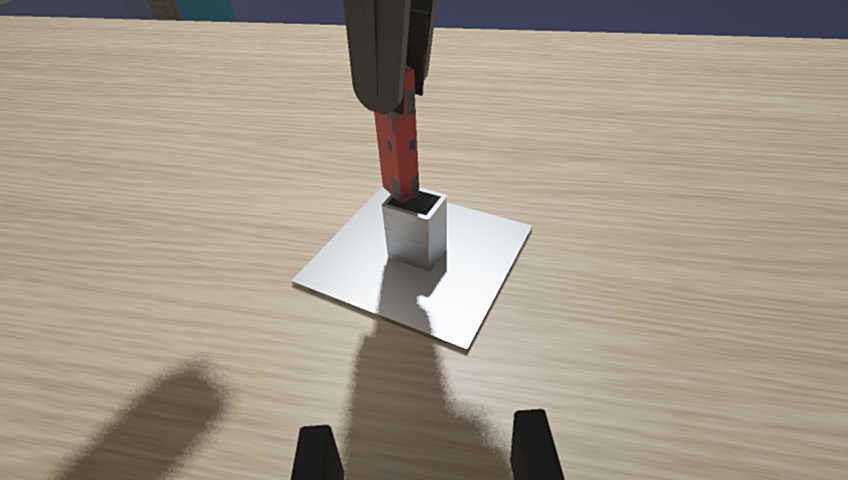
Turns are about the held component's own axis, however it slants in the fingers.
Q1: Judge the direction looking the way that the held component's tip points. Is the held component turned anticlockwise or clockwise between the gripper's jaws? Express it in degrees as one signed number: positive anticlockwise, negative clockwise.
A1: -26
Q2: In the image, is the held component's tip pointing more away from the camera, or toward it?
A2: Away
